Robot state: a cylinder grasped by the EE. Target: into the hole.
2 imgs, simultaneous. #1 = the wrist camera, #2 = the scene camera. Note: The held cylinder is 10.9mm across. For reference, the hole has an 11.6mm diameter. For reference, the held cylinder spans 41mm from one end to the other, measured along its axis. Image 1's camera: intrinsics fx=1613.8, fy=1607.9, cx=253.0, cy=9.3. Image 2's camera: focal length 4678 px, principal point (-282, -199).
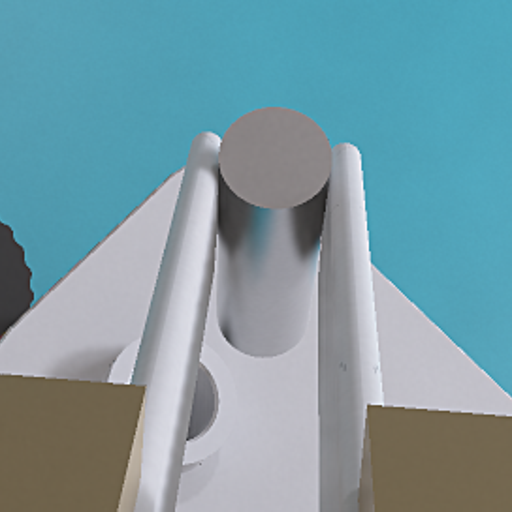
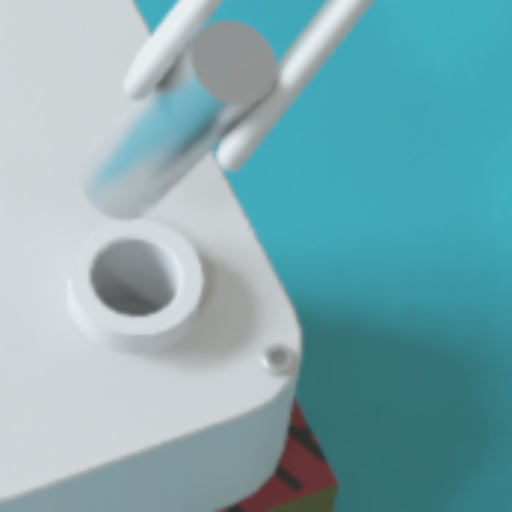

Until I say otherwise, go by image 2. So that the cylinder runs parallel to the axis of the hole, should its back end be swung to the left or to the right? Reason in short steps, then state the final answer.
Tip at (120, 180)
30 mm back along its center line: (202, 95)
If it were straight, that would be at (135, 55)
The difference has a component of 71.2 px to the right
At about 8.27 px/mm, that's 71.2 / 8.27 = 8.6 mm
Its back end leans asin(8.6 / 30) = 17° that way, so its tip points to the left
=> Left
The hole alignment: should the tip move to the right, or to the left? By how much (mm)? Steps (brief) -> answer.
Tip at (120, 180), hole at (135, 276)
Gap along the axis ≈ 26.4 mm
Pushed straight in, it lands at (108, 281)
Its miss has a component of 27.0 px to the left
Scale that way ≈ 7.63 px/mm
Offset = 27.0 / 7.63 = 3.5 mm
=> Right, 3.5 mm
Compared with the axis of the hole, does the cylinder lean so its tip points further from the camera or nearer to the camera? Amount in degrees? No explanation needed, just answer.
Further, 7 degrees
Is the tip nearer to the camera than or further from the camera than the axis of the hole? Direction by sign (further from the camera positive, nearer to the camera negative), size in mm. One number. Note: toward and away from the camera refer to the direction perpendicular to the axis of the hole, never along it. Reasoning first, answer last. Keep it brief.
Image 2: tip at (120, 180), hole at (135, 276)
Image 1: tip at (263, 313), hole at (172, 396)
Let g be the gap along the axis, d the offset away from image 2's camera, and s the offset to the right in image 2
s ≈ -3.5 mm
In image 2 it looks 11.8 mm out along the axis: 0.49 g + 0.87 d + 0.01 s = 11.8
In image 1 it looks 14.1 mm out along the axis: 0.4 g - 0.43 d - 0.81 s = 14.1
Solving: g = 26.7 mm, d = -1.4 mm
=> -1.4
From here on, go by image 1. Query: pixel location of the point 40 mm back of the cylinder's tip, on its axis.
(275, 160)
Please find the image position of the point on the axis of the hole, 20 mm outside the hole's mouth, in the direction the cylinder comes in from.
(222, 347)
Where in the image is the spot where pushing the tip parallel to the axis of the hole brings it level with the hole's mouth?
(194, 380)
